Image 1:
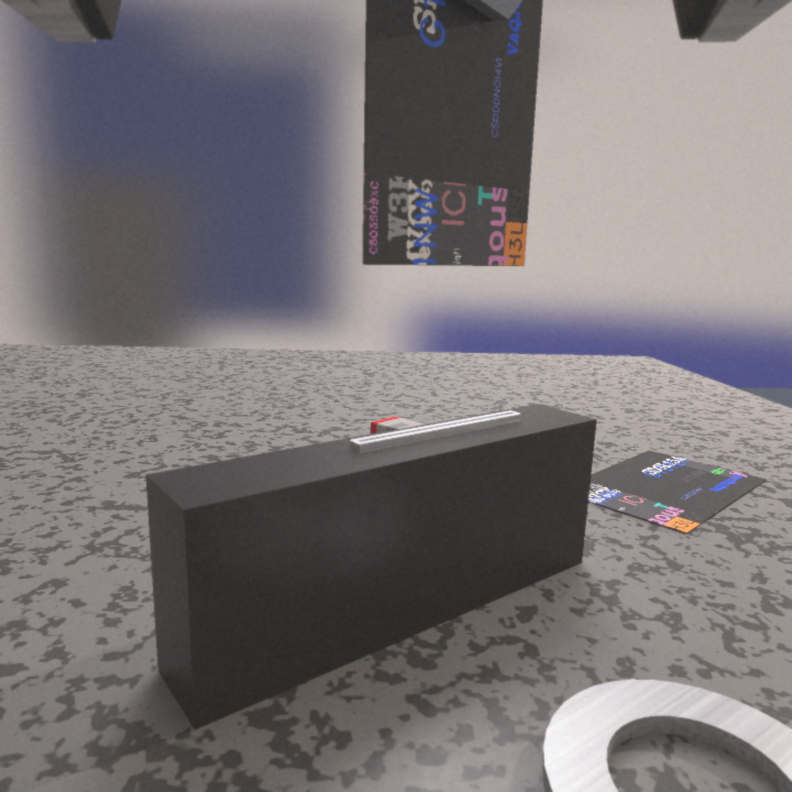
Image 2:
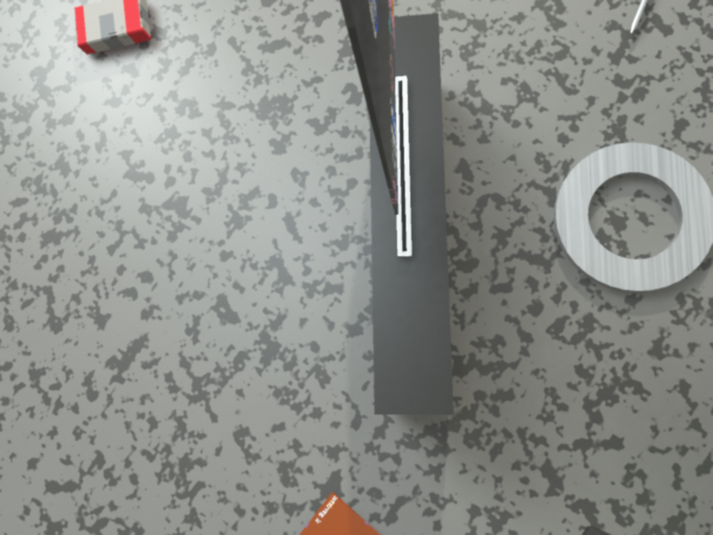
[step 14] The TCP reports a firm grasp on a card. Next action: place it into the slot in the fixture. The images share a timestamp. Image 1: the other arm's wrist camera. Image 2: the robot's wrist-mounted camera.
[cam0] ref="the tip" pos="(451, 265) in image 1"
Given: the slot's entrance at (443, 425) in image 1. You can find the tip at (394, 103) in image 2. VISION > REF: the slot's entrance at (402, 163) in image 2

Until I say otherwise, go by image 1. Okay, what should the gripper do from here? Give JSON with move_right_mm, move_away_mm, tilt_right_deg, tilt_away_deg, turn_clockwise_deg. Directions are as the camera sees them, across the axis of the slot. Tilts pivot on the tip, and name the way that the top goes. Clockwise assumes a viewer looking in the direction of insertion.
{"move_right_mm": -0.1, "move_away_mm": 0.2, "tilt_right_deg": 0, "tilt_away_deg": 0, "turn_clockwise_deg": 0}
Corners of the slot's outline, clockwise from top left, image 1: (359, 440), (509, 412), (513, 413), (363, 441)
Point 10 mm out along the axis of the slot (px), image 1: (444, 389)
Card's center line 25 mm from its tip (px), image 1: (455, 161)
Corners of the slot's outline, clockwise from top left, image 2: (397, 83), (402, 82), (407, 248), (401, 249)
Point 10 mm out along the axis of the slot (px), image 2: (400, 152)
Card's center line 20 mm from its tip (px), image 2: (387, 59)
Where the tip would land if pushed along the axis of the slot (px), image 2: (403, 164)
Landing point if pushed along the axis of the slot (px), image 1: (443, 425)
